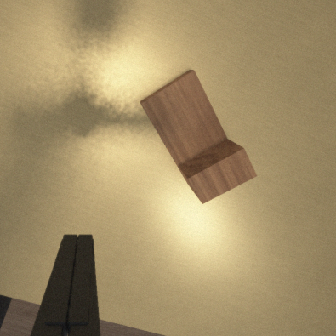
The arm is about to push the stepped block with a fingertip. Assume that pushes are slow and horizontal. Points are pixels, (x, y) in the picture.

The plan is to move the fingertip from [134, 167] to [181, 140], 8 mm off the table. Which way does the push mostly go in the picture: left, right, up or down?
right

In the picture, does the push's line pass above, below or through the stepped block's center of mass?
Above it

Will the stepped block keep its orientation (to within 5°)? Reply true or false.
false
